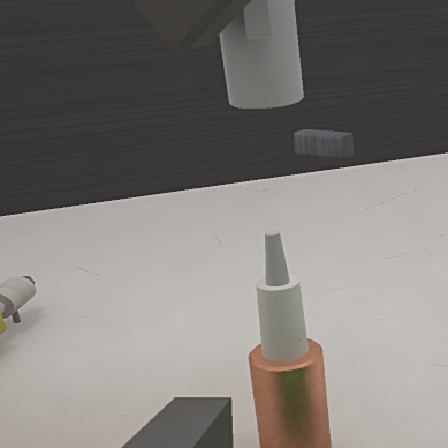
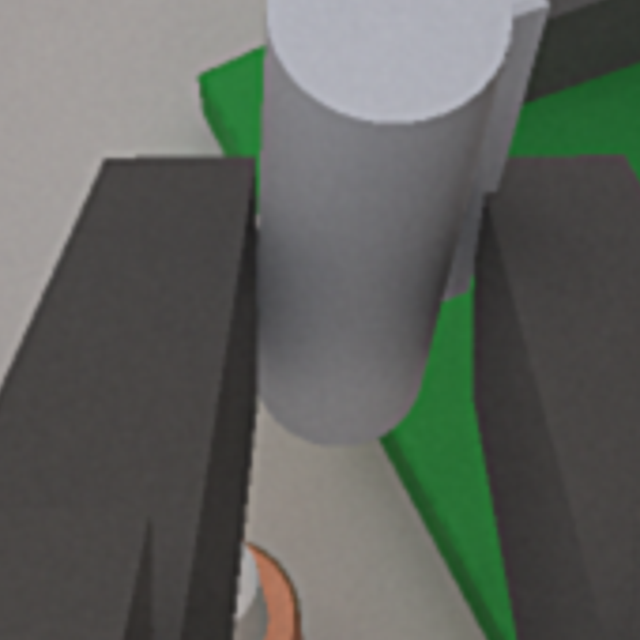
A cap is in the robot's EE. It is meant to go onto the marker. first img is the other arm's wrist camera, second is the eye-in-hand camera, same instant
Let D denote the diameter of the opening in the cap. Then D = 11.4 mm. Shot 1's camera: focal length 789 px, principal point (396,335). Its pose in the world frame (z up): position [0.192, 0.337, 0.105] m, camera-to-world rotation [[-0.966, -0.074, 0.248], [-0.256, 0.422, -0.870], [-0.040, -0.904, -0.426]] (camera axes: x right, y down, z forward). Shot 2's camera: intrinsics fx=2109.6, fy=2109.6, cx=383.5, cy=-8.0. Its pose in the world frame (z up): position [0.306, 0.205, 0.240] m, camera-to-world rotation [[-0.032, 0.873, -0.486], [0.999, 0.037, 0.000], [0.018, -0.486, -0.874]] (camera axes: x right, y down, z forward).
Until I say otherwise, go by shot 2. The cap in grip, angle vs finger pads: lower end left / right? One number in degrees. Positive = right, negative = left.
-3
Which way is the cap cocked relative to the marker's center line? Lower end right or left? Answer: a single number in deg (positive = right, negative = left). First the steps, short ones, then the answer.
Lower end at (337,364)
50 mm back along its center line: (380,70)
If it were straight, that would be at (336,70)
The difference has a component of 44.0 px right
At about 17.68 px/mm, that's 44.0 / 17.68 = 2.5 mm
Its upper end leans asin(2.5 / 50) = 3° that way, so its lower end points left
Answer: -3
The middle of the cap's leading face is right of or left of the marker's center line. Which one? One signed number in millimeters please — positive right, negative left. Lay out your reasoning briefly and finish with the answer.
Lower end at (337,364), marker at (200,547)
Gap along the axis ≈ 28.6 mm
Pushed straight on, it lands at (337,471)
Its miss has a component of 145.3 px right
Scale that way ≈ 11.38 px/mm
Offset = 145.3 / 11.38 = 12.8 mm
Answer: 12.8
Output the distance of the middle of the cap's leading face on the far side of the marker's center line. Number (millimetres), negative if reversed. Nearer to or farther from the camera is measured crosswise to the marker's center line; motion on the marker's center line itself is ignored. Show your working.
Shot 2: lower end at (337,364), marker at (200,547)
Shot 1: lower end at (266,100), marker at (272,232)
Let g be the gap along the axis, d the offset away from shot 2's camera, and s the offset to the right in shot 2
s ≈ 12.8 mm
In shot 2 it looks 10.7 mm out along the axis: 0.26 g + 0.96 d - 0.13 s = 10.7
In shot 1 it looks 23.2 mm out along the axis: 0.95 g - 0.08 d - 0.29 s = 23.2
Solving: g = 28.8 mm, d = 5.1 mm
Answer: 5.1
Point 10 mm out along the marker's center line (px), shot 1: (267,185)
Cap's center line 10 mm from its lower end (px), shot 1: (259,41)
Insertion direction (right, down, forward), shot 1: [0.04, 0.90, 0.43]
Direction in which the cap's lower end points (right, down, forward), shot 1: [0.05, 0.88, 0.47]
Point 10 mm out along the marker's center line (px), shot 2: (193,517)
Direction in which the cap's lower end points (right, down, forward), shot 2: [-0.07, 0.49, 0.87]
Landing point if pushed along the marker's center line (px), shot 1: (283,253)
